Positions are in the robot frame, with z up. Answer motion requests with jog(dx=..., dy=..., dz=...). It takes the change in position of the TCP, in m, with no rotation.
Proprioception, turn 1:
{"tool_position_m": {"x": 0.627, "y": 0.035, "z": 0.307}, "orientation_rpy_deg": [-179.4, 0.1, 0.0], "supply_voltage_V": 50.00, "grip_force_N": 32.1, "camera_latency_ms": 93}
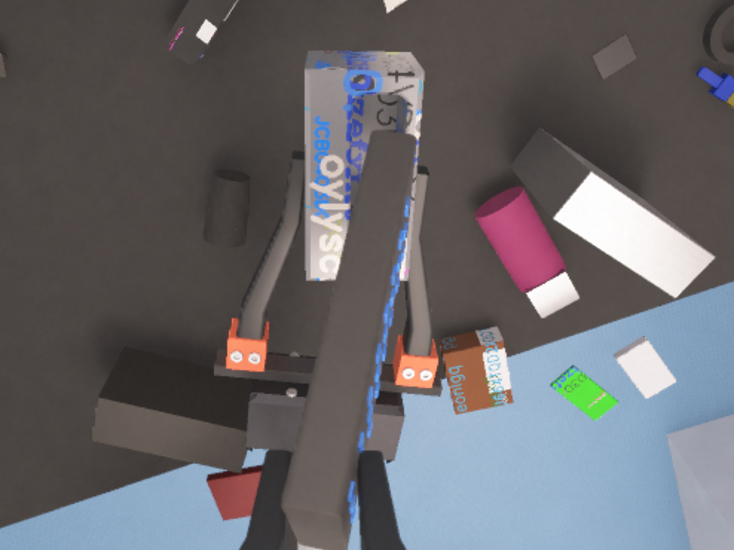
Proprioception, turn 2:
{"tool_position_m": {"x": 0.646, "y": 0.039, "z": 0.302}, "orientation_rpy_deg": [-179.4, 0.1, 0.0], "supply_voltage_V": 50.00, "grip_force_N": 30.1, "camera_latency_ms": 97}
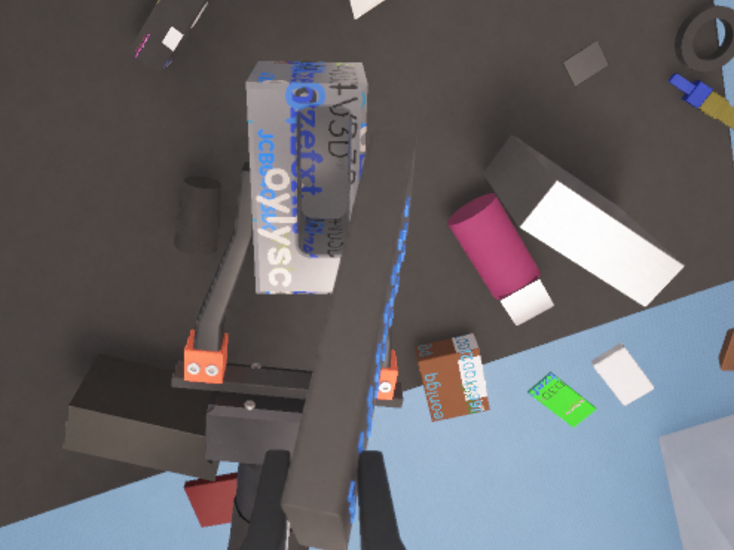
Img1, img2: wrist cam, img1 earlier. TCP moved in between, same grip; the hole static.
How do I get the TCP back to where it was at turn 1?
jog(dx=-0.019, dy=-0.004, dz=0.005)
